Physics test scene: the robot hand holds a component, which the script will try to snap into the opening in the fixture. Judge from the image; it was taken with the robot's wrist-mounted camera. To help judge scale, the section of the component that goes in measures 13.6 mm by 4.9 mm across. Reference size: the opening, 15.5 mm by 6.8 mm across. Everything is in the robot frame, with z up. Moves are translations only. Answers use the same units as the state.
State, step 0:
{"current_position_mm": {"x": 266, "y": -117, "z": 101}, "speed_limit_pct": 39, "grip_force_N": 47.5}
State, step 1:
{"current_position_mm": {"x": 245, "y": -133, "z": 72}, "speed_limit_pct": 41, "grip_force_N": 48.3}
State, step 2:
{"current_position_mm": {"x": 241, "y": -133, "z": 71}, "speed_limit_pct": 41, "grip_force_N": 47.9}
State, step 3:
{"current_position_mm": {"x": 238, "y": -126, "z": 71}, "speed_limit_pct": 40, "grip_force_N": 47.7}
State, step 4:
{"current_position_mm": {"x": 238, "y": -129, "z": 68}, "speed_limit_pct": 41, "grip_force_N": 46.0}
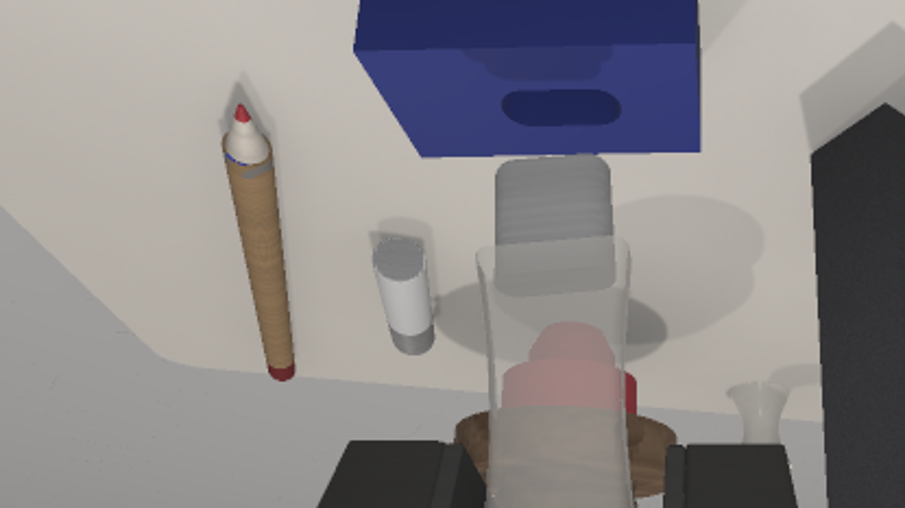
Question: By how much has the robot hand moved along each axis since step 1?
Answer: {"x": -7, "y": 4, "z": -4}
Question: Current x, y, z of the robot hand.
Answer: {"x": 238, "y": -129, "z": 68}
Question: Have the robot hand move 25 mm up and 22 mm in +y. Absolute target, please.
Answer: {"x": 238, "y": -107, "z": 93}
